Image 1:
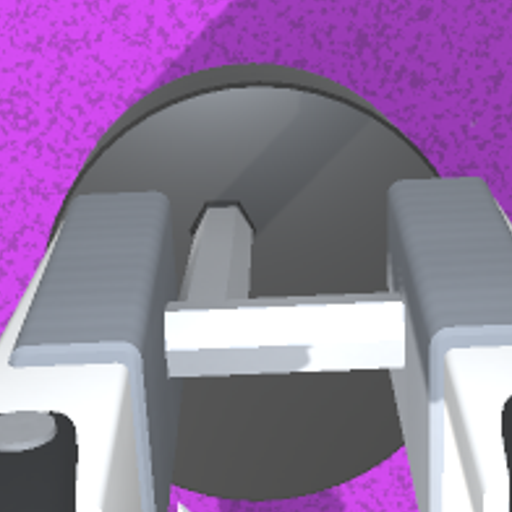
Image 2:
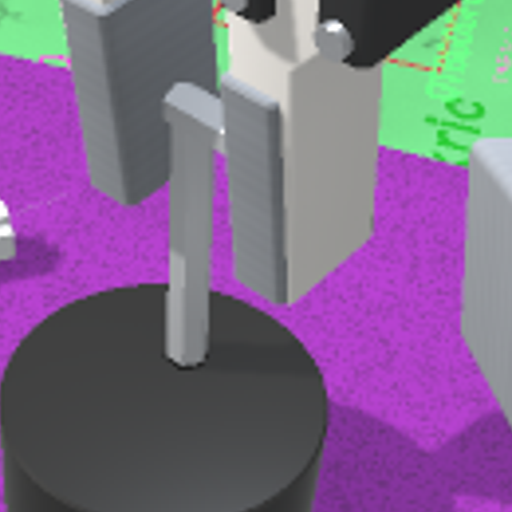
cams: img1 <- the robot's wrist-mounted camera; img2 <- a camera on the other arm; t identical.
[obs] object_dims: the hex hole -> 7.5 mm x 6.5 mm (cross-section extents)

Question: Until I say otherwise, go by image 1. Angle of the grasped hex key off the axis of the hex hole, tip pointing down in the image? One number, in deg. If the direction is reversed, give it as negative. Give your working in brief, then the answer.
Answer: Tip at (224, 231)
50 mm back along its center line: (207, 336)
If it were straight, that would be at (230, 338)
The difference has a component of 1.8 px up in the image
At about 10.53 px/mm, that's 1.8 / 10.53 = 0.2 mm
Its rear end leans asin(0.2 / 50) = 0° that way
Final answer: 0

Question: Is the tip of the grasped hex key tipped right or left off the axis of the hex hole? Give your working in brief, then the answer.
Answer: Tip at (224, 231)
50 mm back along its center line: (207, 336)
If it were straight, that would be at (230, 338)
The difference has a component of 22.8 px left
At about 11.0 px/mm, that's 22.8 / 11.0 = 2.1 mm
Its rear end leans asin(2.1 / 50) = 2° that way, so its tip points right
Final answer: Right

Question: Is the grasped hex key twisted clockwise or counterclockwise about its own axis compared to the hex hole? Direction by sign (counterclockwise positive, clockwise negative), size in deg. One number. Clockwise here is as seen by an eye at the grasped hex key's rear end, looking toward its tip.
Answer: 3
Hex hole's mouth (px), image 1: (222, 230)
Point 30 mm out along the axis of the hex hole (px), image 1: (225, 286)
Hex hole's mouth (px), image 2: (186, 354)
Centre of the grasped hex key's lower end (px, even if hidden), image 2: (187, 353)
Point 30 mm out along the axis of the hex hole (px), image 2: (195, 222)
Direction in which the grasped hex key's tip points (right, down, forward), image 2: [0.02, 0.74, 0.68]
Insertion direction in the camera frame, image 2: [-0.01, 0.71, 0.70]
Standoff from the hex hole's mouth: 0.3 mm
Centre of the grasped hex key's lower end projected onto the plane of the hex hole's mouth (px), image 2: (187, 354)
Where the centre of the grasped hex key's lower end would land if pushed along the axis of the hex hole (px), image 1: (223, 230)

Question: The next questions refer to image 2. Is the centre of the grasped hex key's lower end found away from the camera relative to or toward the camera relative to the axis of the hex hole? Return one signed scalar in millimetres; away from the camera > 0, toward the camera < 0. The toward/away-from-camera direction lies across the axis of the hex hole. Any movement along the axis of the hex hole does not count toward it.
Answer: -0.1

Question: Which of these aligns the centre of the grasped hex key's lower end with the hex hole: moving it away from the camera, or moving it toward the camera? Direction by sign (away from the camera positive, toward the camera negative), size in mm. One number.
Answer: 0.1

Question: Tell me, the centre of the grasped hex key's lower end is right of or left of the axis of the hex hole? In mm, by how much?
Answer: Right, 0.1 mm
